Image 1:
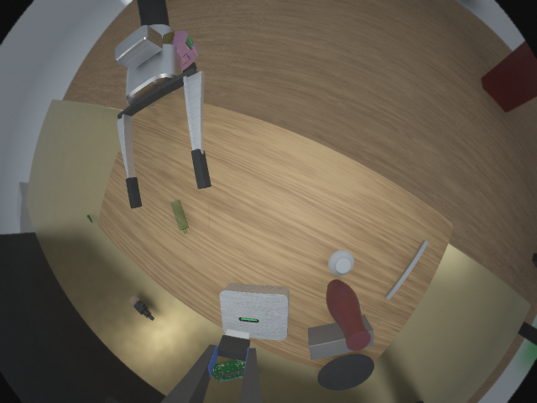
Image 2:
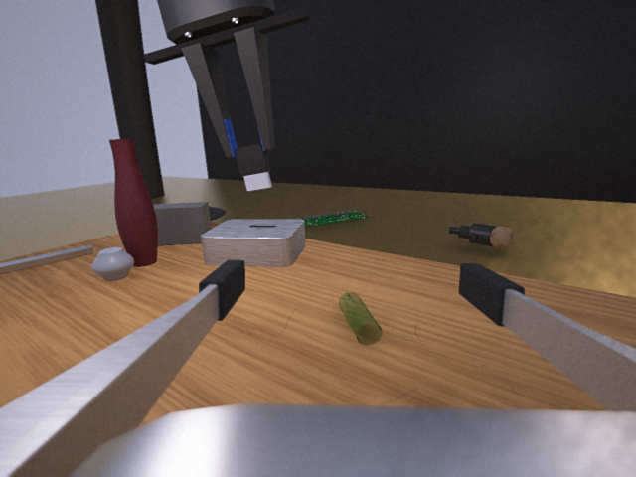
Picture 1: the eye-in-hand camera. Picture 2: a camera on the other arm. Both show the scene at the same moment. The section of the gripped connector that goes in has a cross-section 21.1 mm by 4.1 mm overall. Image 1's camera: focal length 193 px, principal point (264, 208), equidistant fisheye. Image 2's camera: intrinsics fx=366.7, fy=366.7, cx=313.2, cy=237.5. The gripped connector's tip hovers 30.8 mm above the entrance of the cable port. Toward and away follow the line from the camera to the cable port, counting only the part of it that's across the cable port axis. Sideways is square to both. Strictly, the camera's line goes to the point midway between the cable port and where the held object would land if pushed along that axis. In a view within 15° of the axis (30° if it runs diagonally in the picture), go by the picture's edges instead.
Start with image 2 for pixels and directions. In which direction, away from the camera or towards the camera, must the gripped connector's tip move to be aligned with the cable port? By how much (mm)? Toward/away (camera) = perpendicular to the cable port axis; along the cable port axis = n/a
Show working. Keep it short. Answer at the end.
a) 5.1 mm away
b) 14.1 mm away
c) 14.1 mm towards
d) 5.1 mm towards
Image 2: leading end at (259, 188), cable port at (262, 226)
Image 1: leading end at (238, 332), cable port at (248, 320)
Let g be the gap along the axis, d the offset away from image 2's camera, and s the offset to the right in image 2
s ≈ 0.0 mm
In image 2 it looks 28.6 mm out along the axis: 0.97 g + 0.24 d = 28.6
In image 1 it looks -3.5 mm across the axis (right is positive): 0.68 d - 0.73 s = -3.5
Solving: g = 30.8 mm, d = -5.1 mm
Answer: a

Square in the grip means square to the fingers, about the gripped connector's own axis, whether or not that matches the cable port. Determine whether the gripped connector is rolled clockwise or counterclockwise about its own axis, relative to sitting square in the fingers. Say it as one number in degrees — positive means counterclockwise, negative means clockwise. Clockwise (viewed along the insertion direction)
-9

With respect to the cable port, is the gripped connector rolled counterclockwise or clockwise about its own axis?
clockwise

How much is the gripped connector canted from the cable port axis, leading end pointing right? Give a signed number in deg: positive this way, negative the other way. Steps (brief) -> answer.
Leading end at (259, 188)
30 mm back along its center line: (250, 149)
If it were straight, that would be at (256, 148)
The difference has a component of 5.7 px left
At about 1.35 px/mm, that's 5.7 / 1.35 = 4.2 mm
Its tail end leans asin(4.2 / 30) = 8° that way, so its leading end points right
Answer: 8
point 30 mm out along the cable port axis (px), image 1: (240, 336)
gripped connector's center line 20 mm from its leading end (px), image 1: (234, 345)
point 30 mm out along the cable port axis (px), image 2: (259, 189)
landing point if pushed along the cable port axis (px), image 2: (262, 227)
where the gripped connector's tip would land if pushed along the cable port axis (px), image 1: (246, 316)
